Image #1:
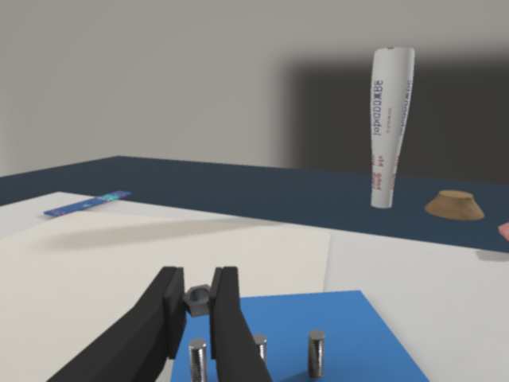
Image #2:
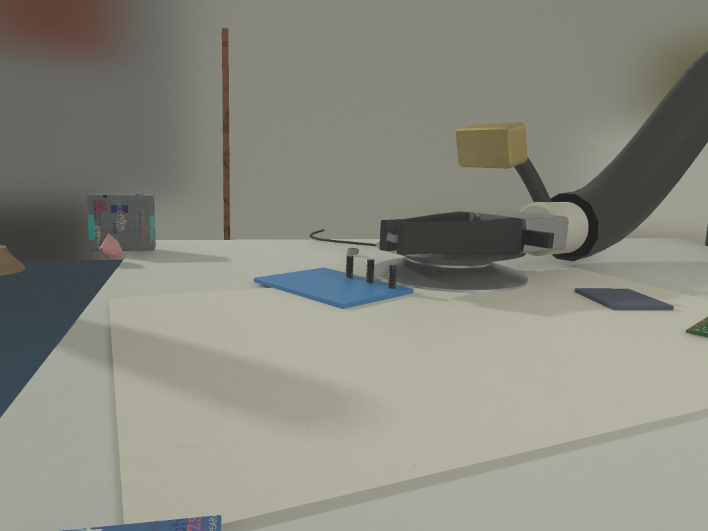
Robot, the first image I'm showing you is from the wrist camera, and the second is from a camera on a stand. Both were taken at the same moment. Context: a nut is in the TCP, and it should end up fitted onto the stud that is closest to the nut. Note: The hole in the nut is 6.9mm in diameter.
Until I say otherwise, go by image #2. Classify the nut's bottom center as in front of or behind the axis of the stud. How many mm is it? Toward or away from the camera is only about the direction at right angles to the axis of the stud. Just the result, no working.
2.7 mm behind
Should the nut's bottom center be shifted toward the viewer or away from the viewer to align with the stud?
Toward
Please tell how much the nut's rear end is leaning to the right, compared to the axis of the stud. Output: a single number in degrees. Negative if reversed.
12
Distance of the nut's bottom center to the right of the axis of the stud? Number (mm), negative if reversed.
-0.4
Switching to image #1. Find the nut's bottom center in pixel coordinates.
(201, 306)
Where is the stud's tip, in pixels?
(197, 342)
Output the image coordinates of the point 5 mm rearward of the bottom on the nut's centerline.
(198, 294)
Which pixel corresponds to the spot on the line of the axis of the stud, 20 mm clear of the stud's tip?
(195, 290)
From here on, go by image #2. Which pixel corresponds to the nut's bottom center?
(393, 241)
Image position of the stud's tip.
(393, 263)
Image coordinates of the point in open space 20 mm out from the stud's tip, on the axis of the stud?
(394, 234)
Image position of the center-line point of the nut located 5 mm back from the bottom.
(395, 234)
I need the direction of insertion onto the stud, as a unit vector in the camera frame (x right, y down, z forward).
[-0.03, 0.98, 0.19]
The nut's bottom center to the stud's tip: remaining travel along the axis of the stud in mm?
15.0 mm
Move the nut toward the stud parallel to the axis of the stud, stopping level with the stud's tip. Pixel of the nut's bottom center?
(392, 263)
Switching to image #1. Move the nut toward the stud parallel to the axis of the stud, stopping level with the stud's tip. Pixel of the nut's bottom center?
(203, 345)
